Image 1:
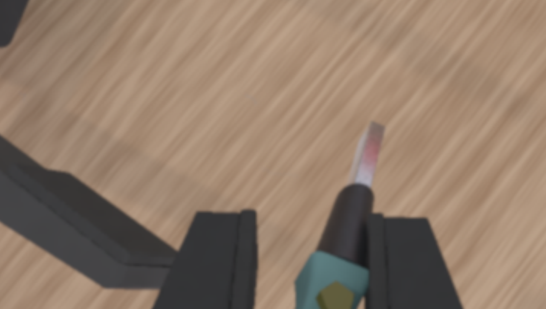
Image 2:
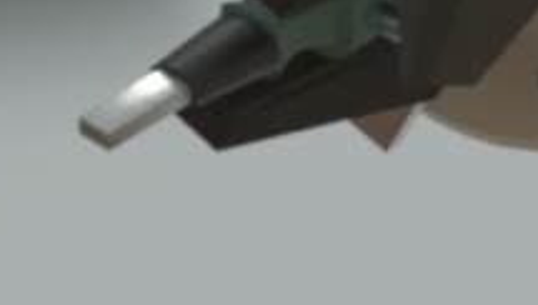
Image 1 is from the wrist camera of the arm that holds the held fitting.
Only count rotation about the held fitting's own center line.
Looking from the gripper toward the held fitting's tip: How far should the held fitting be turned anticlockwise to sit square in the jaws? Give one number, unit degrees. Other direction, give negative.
+17.4
